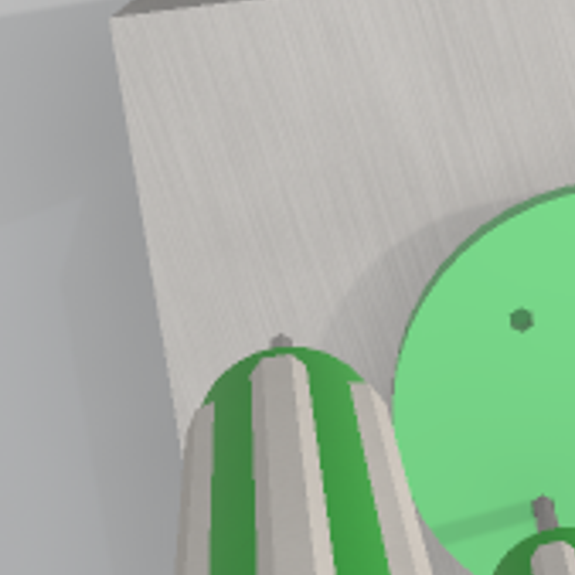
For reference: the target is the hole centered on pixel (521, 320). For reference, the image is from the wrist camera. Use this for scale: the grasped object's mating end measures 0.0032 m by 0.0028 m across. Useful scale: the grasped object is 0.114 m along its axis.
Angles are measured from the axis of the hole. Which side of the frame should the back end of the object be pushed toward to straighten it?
Left
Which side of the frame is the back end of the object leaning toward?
Right
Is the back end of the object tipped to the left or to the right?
right
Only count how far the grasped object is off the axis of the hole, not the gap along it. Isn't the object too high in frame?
Yes
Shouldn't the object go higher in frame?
No
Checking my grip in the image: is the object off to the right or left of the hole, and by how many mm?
Left, 33 mm
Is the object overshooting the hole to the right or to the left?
left
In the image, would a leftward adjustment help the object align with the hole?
No
